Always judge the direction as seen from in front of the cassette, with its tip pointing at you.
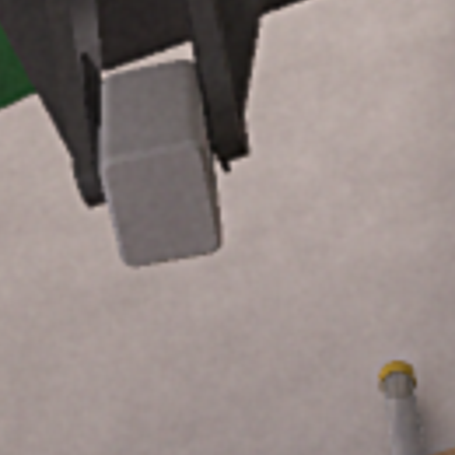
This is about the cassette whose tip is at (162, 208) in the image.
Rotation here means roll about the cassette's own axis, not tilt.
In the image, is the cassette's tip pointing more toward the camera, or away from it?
toward
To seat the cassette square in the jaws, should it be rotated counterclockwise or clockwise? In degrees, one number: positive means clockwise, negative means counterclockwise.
-10
